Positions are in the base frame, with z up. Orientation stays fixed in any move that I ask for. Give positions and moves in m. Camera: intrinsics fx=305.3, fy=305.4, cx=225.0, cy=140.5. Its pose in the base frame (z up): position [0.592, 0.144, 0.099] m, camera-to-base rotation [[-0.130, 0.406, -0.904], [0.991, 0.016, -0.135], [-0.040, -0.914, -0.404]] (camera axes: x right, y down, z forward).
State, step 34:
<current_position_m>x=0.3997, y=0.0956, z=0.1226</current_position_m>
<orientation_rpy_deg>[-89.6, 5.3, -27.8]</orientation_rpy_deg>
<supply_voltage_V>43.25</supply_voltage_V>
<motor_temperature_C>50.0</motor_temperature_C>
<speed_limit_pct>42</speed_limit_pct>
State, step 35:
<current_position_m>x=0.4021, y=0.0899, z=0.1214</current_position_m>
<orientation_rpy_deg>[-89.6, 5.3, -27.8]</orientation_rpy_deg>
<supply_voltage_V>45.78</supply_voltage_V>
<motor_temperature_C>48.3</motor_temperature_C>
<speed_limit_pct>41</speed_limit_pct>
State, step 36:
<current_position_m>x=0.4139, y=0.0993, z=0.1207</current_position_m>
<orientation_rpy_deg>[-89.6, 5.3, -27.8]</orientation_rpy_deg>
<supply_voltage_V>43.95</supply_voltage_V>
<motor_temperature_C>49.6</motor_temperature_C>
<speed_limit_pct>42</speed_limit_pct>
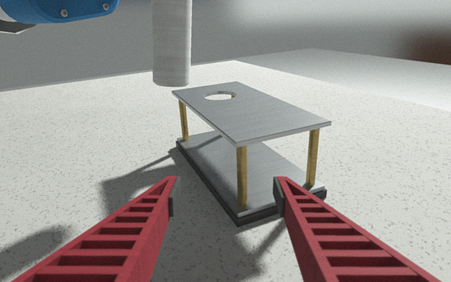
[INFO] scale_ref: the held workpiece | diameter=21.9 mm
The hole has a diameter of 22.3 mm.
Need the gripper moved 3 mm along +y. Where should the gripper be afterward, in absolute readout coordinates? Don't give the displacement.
x=0.4139, y=0.1023, z=0.1207
